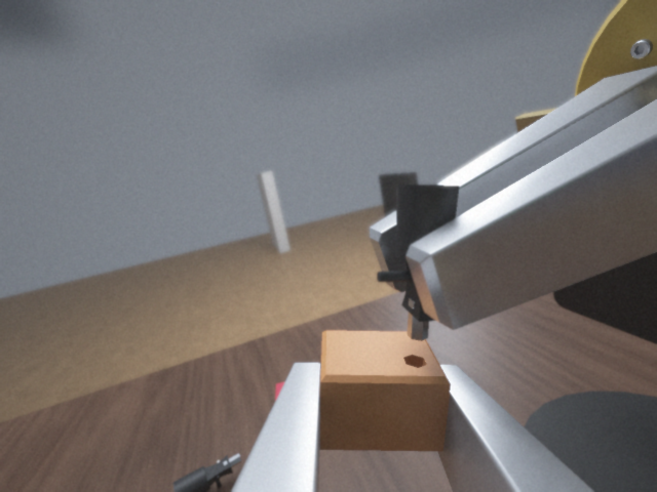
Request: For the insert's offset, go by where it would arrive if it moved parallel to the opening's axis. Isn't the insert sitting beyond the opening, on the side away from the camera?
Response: No
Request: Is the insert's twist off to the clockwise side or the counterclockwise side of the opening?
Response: counterclockwise
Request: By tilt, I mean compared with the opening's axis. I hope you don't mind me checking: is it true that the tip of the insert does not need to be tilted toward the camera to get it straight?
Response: Yes
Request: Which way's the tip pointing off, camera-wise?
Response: Toward the camera.
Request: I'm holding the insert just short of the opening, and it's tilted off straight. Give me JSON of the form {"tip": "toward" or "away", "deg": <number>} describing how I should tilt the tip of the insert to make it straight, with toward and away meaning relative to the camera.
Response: {"tip": "away", "deg": 3.4}
